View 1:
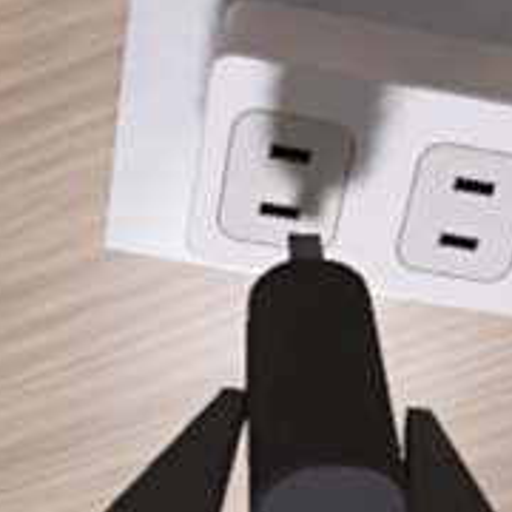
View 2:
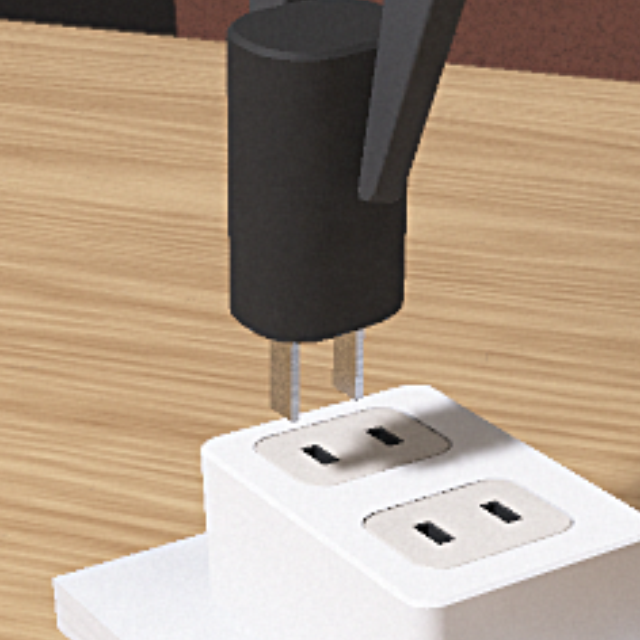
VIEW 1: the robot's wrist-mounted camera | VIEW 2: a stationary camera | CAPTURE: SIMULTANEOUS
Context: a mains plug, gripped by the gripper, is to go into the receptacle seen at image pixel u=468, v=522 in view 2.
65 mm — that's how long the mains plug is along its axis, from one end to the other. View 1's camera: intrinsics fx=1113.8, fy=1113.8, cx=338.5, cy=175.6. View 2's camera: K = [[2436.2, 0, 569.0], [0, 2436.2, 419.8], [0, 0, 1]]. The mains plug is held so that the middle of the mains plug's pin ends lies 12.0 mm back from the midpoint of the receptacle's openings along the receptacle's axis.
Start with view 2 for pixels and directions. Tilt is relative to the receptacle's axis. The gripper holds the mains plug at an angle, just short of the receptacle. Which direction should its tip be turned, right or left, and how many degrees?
Right, 3 degrees
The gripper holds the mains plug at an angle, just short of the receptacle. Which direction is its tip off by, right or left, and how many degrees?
Left, 3 degrees
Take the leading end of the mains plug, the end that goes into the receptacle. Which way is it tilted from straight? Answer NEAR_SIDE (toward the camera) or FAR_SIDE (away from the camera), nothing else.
FAR_SIDE
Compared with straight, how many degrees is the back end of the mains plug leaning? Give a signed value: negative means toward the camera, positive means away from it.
-5°
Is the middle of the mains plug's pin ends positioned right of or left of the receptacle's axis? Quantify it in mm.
23.6 mm left
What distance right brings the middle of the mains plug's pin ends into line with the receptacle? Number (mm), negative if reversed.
23.6
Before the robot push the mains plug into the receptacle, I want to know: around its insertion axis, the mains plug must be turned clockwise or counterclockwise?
Clockwise
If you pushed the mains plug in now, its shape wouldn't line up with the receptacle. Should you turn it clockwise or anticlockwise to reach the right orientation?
Turn it clockwise.
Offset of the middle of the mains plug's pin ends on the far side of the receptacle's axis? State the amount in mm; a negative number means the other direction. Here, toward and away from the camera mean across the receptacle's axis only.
21.1
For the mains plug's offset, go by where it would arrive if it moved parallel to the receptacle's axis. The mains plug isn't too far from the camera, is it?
Yes, it is.
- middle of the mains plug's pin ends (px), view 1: (301, 263)
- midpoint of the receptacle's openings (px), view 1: (466, 214)
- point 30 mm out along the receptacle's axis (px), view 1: (480, 305)
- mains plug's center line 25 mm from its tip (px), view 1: (310, 348)
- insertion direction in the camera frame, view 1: [0.02, -0.48, 0.87]
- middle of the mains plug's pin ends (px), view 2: (316, 404)
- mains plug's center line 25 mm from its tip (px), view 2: (317, 266)
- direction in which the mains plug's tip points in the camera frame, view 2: [-0.06, 0.87, 0.49]
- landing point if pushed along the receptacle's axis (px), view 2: (319, 470)
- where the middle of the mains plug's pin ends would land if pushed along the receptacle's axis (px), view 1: (304, 229)
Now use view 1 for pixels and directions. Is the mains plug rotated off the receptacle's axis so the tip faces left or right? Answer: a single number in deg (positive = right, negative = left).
-6
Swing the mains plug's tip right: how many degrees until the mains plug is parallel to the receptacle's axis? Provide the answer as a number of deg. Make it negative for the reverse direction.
6
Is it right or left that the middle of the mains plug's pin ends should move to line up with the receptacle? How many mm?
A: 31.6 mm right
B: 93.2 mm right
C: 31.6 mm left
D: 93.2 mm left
A
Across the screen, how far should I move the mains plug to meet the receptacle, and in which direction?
31.6 mm to the right
